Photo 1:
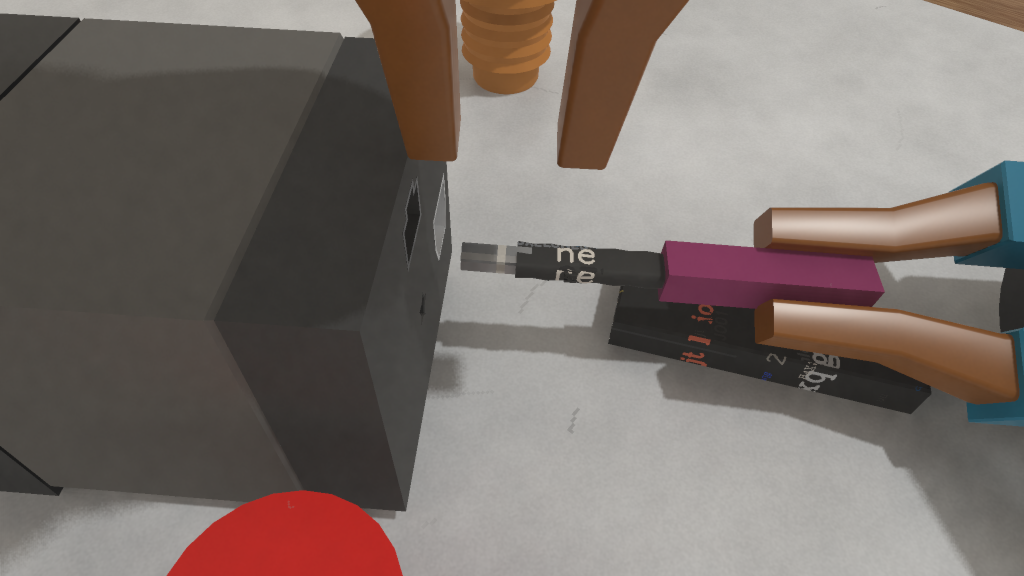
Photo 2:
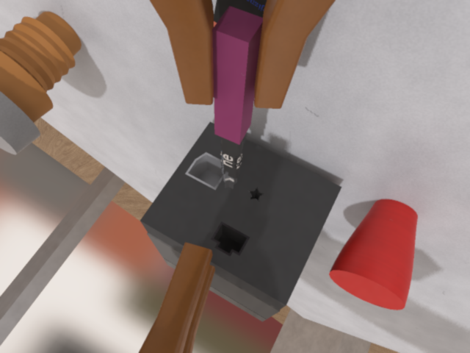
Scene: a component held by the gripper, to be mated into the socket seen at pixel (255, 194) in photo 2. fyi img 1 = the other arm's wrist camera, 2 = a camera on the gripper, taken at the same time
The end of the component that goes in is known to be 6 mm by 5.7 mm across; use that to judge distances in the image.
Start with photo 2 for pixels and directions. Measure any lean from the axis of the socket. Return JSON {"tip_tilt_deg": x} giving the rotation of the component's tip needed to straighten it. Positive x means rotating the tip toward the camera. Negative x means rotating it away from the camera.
{"tip_tilt_deg": -2}

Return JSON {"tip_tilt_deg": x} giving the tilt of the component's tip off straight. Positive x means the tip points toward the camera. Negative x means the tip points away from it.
{"tip_tilt_deg": 2}

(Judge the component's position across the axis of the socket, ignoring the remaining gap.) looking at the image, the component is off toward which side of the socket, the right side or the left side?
the left side

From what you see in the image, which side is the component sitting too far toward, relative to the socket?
The left
